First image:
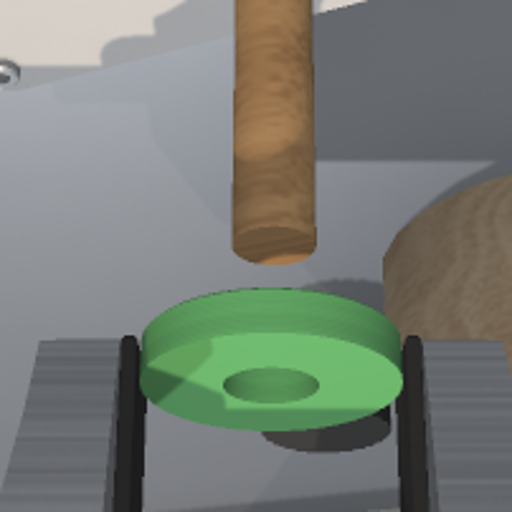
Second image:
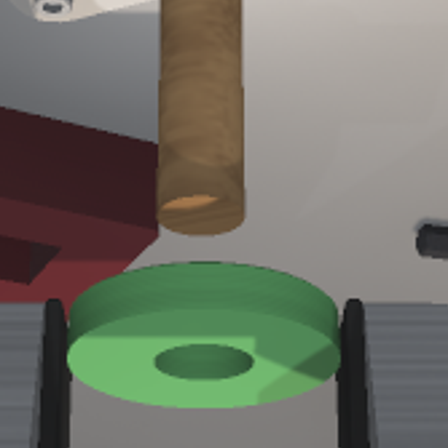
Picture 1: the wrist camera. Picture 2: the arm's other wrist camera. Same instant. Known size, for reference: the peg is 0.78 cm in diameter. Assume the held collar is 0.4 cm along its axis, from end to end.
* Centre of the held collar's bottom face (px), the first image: (271, 342)
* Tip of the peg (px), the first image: (274, 246)
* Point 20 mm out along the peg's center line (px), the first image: (274, 452)
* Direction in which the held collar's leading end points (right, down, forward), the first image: [0.00, -0.90, 0.43]
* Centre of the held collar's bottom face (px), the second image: (203, 317)
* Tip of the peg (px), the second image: (200, 216)
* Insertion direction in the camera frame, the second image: [0.00, -0.91, 0.42]
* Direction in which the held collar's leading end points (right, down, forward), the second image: [0.00, -0.91, 0.42]
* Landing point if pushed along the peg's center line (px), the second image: (203, 216)
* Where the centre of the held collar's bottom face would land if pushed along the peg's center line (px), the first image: (271, 246)
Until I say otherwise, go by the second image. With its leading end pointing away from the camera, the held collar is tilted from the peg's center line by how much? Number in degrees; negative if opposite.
0
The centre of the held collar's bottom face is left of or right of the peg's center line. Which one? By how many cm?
0.03 cm right
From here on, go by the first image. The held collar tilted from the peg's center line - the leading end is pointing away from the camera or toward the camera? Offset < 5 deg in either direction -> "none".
none
